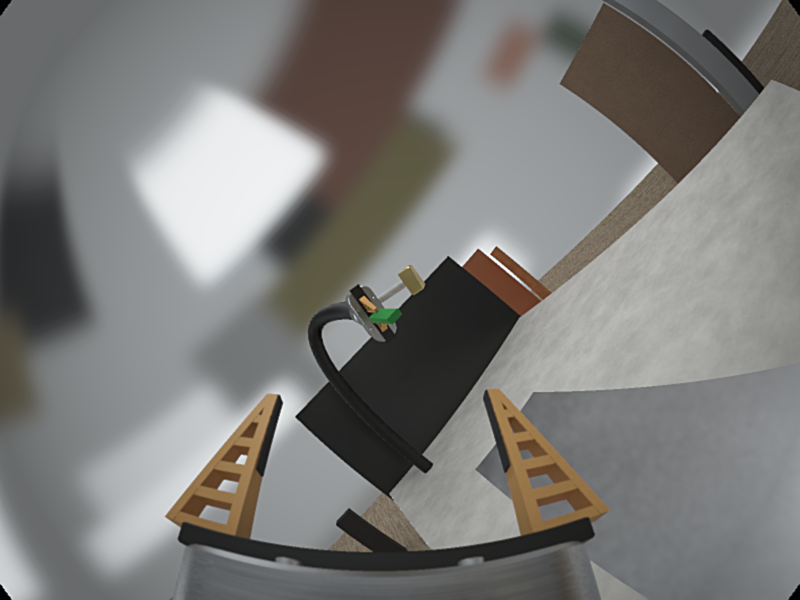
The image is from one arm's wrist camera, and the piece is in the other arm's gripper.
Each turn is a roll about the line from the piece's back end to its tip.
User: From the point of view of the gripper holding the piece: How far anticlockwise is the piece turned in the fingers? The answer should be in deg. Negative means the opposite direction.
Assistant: -8

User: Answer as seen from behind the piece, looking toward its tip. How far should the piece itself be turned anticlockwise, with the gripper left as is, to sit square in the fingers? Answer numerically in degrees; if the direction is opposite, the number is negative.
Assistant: 8
